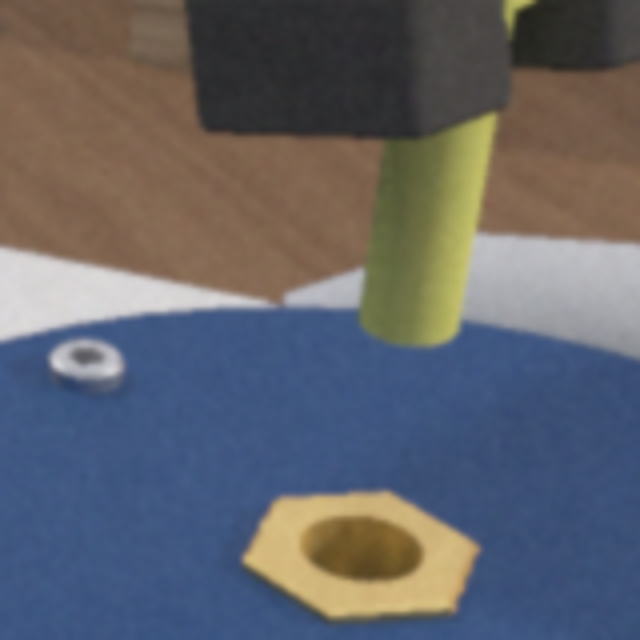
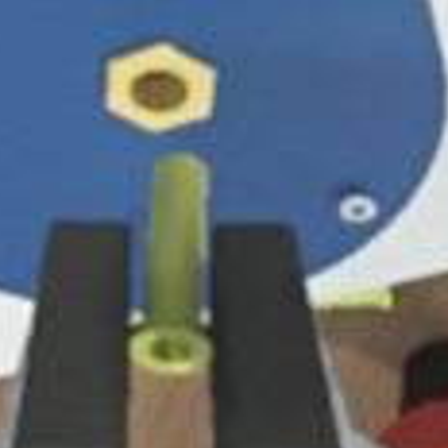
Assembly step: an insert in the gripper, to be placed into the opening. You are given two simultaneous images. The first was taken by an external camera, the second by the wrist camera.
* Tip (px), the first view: (407, 321)
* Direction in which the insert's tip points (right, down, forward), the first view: [-0.03, 0.77, 0.64]
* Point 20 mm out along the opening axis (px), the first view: (401, 293)
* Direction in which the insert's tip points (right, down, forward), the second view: [0.06, -0.66, 0.75]
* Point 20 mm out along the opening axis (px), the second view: (152, 201)
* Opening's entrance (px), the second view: (158, 91)

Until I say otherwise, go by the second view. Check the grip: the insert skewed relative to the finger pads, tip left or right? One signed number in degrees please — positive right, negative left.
3
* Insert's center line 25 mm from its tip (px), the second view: (171, 342)
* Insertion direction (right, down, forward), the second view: [0.05, -0.65, 0.76]
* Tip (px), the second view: (180, 171)
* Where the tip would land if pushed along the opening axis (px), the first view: (375, 522)

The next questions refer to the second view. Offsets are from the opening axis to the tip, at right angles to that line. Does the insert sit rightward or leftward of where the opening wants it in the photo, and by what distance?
Rightward, 3 mm

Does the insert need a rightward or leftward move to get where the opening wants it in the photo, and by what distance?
Leftward, 3 mm
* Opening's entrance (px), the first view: (361, 548)
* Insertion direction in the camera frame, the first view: [-0.03, 0.78, 0.62]

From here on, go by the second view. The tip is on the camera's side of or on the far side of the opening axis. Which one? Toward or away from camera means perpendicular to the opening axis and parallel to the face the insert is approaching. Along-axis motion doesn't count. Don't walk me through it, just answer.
Camera's side
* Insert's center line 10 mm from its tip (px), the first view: (429, 187)

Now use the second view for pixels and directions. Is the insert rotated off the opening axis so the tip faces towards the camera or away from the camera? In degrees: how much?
Towards, 1 degree
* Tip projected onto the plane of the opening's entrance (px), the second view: (183, 84)
